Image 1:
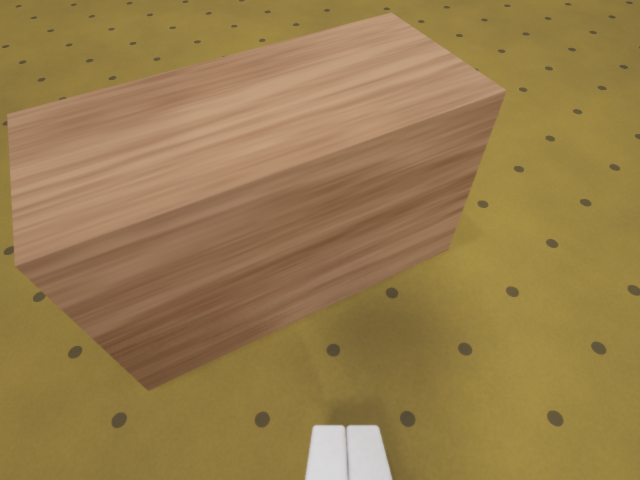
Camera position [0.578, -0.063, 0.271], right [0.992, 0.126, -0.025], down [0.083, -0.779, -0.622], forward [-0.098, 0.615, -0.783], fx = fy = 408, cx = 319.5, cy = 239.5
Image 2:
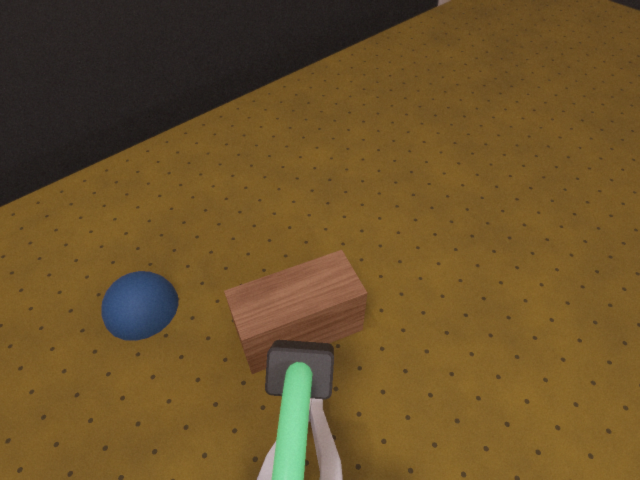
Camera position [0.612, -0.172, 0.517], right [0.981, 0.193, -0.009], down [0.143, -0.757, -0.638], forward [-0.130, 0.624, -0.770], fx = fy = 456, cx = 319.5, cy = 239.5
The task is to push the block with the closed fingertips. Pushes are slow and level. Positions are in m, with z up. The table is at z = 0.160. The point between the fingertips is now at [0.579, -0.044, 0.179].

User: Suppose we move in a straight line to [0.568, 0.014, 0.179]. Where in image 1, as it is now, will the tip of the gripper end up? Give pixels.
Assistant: [325, 227]

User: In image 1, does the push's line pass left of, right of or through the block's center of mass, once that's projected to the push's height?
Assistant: Right of it

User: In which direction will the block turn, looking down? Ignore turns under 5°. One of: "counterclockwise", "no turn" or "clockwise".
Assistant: counterclockwise

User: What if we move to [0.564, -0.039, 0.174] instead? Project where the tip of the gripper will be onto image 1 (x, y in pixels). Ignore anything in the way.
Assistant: [281, 418]
